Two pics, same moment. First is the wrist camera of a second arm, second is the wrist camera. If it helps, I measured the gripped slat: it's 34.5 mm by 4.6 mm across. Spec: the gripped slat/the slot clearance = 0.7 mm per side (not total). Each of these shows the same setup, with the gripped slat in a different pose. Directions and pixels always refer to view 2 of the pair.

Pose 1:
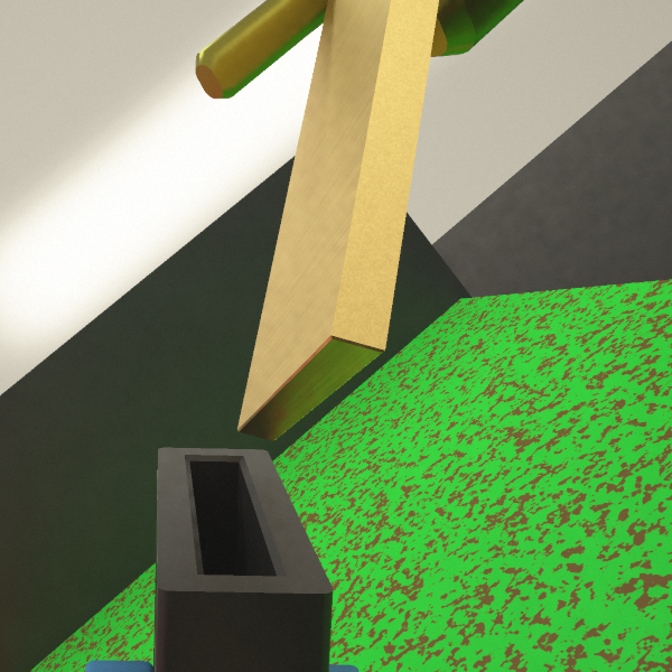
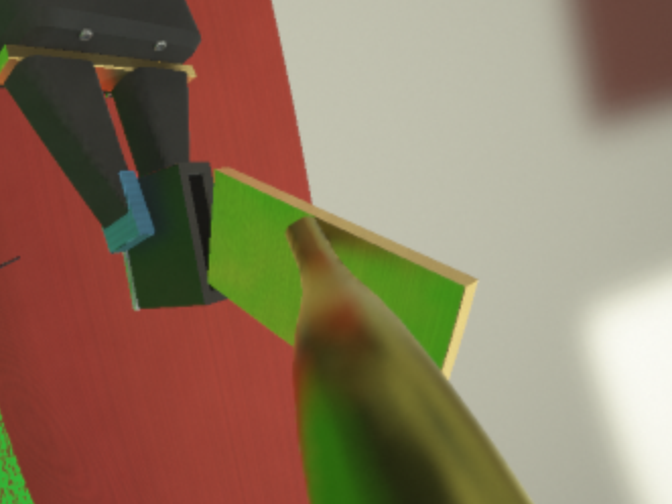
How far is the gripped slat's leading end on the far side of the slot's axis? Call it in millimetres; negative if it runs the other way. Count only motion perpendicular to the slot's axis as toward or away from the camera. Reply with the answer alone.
-7
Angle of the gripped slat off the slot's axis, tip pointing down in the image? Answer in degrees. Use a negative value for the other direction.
-27.0
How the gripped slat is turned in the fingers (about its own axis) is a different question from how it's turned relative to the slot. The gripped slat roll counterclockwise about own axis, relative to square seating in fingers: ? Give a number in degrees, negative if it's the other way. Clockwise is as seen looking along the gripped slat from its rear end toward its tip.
-30.3
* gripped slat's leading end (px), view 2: [217, 226]
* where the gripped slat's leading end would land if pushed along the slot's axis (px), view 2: [191, 232]

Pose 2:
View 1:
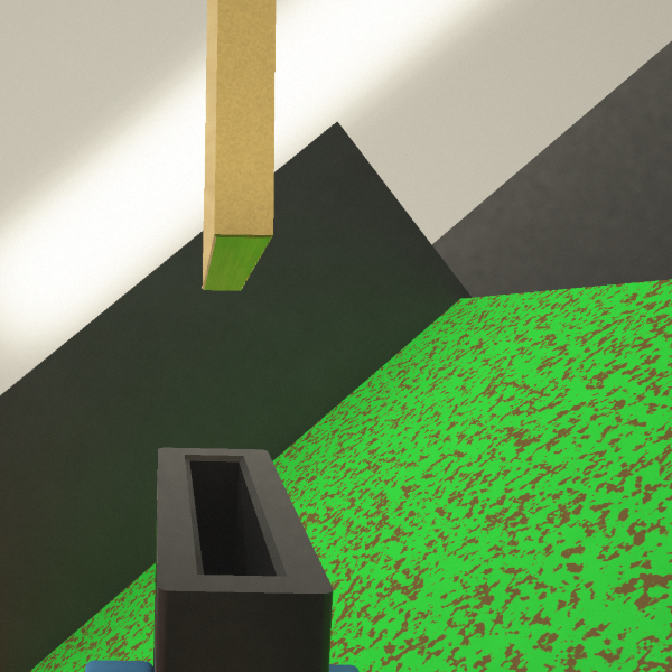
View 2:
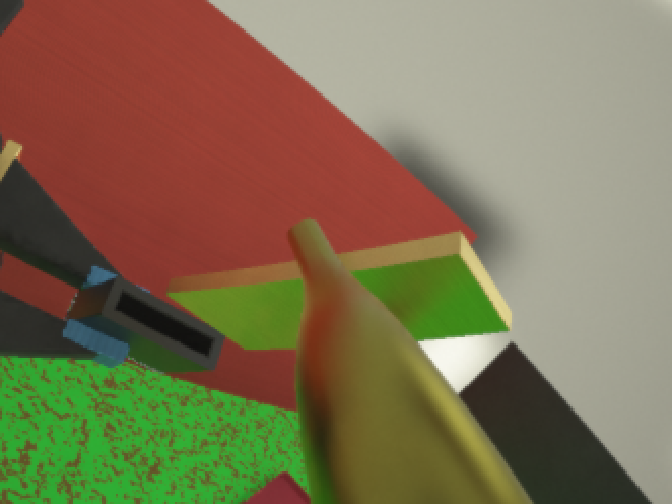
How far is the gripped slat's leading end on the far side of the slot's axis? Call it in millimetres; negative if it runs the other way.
0
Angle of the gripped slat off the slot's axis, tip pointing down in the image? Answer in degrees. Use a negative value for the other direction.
-6.4
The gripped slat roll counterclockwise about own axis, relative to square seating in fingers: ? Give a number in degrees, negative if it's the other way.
18.4
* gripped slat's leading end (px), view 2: [209, 316]
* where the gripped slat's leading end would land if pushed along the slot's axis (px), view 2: [167, 325]

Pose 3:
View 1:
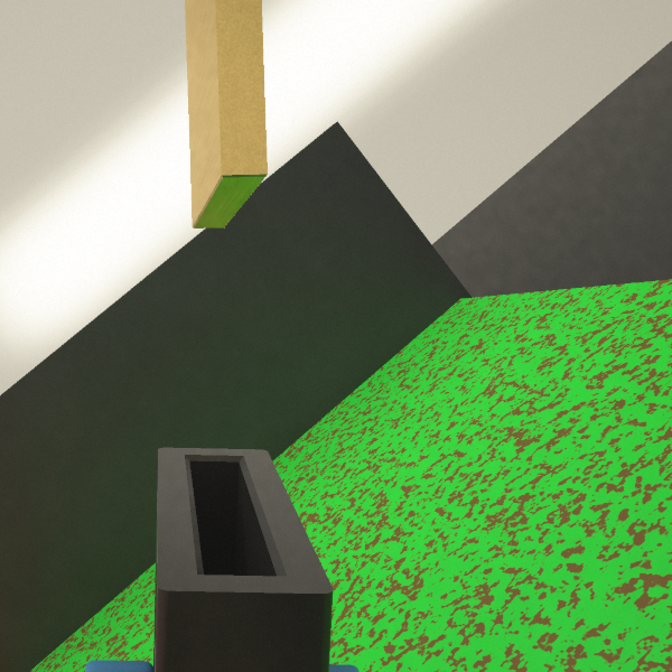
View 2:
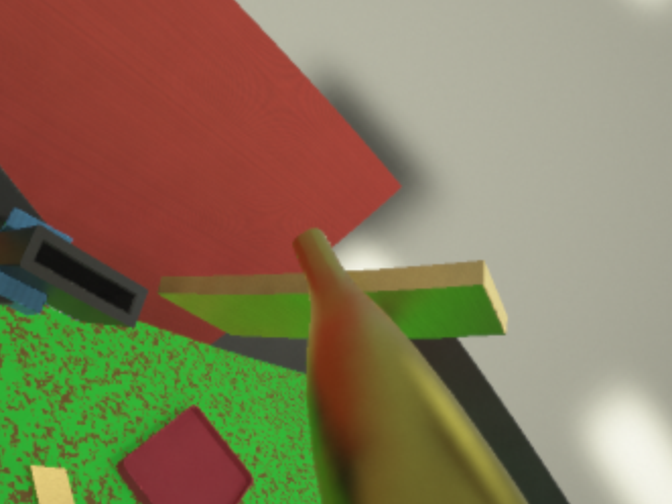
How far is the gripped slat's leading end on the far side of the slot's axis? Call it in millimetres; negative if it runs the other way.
17
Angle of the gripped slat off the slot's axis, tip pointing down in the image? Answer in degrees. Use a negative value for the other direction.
-0.8
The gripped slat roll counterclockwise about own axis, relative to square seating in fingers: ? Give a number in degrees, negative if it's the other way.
26.9
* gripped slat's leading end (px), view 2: [198, 308]
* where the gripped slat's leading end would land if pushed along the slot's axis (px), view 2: [134, 306]
